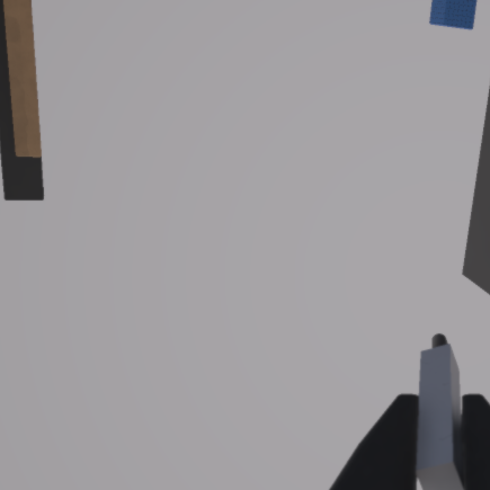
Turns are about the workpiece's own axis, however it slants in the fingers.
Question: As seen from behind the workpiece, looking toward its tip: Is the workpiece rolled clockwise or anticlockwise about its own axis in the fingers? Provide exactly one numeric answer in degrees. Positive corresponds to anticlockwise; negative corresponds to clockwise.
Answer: 17

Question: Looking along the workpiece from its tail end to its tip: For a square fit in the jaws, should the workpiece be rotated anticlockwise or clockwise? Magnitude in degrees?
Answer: 17 deg clockwise
